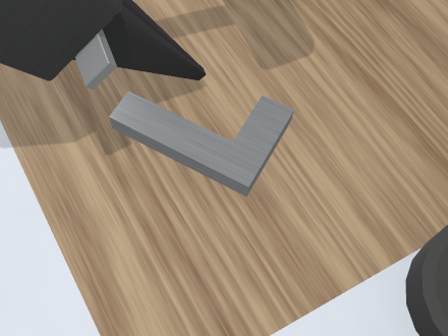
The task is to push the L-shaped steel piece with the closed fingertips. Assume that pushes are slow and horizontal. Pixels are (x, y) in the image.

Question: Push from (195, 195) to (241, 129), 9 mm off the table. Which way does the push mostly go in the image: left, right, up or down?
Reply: up

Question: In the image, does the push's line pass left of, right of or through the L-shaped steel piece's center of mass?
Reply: Right of it

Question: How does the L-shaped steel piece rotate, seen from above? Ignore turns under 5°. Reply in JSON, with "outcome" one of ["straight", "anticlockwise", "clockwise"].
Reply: {"outcome": "anticlockwise"}
